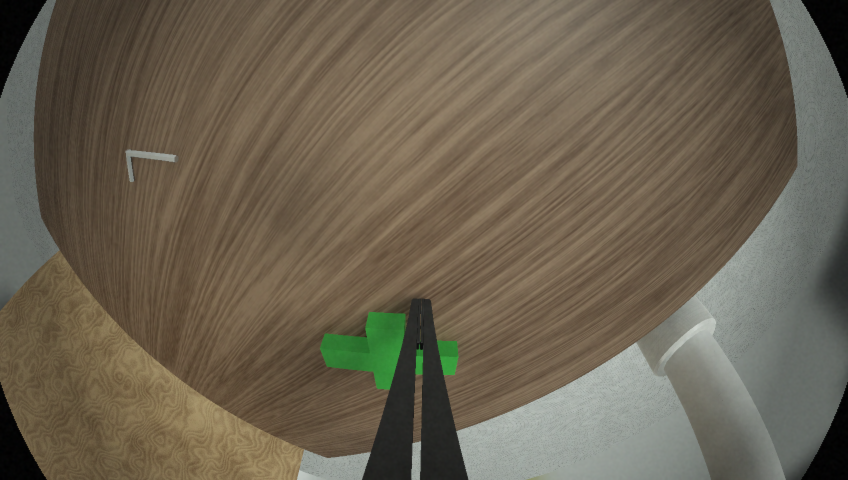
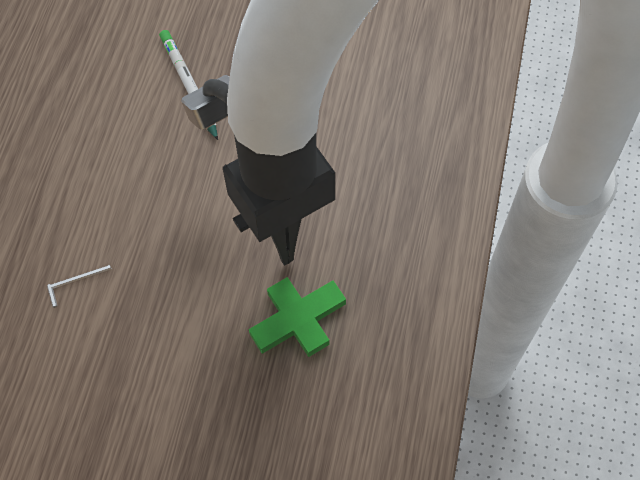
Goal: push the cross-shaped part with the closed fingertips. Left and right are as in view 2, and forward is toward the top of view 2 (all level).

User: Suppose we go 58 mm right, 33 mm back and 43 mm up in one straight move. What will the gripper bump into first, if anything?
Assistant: Nothing
